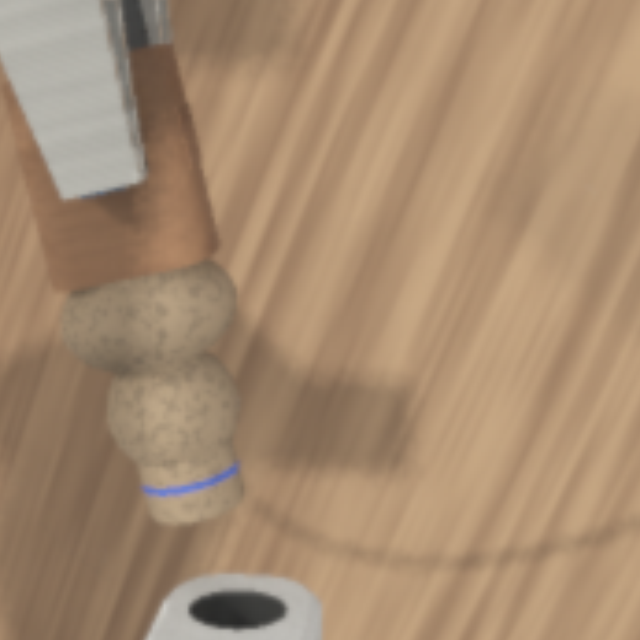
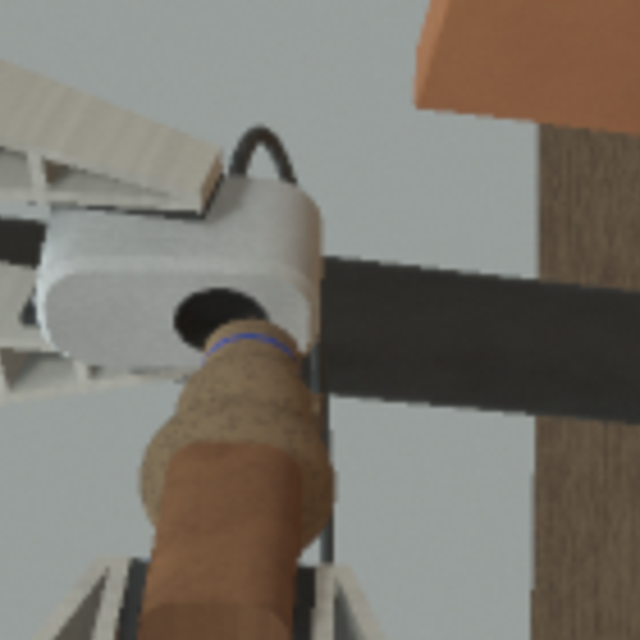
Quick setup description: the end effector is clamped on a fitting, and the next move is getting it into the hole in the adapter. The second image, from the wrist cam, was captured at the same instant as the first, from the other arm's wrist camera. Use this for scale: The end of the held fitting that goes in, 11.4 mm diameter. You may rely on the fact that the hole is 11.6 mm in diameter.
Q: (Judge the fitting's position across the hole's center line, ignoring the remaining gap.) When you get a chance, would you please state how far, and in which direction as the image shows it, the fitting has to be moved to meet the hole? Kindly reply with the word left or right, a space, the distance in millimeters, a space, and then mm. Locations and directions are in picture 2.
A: left 4 mm
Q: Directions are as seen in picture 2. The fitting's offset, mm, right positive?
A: 4 mm
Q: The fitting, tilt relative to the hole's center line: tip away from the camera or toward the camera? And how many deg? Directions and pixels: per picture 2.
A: away, 13 deg
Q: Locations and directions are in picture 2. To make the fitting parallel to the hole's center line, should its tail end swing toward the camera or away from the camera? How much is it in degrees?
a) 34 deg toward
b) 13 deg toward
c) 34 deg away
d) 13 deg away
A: d
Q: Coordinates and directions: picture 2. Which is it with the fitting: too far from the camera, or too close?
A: Too close to the camera, 5 mm.
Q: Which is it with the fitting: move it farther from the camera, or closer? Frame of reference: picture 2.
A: Move it farther from the camera, 5 mm.
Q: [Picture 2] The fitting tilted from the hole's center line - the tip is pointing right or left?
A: right
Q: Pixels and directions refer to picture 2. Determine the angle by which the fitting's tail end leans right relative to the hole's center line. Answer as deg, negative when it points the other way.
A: -2
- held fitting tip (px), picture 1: (198, 506)
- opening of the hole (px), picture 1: (237, 609)
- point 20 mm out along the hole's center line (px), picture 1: (237, 445)
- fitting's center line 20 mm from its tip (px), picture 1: (157, 344)
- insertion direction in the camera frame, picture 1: [-0.02, 0.94, 0.33]
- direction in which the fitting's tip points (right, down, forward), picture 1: [0.21, 0.92, 0.33]
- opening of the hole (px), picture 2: (221, 322)
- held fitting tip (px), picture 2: (253, 359)
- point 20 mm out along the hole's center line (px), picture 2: (211, 448)
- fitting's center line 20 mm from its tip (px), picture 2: (240, 463)
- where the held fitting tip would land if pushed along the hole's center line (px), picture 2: (257, 292)
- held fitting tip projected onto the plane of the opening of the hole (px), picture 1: (200, 592)
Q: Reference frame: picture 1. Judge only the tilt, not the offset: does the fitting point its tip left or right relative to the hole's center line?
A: right
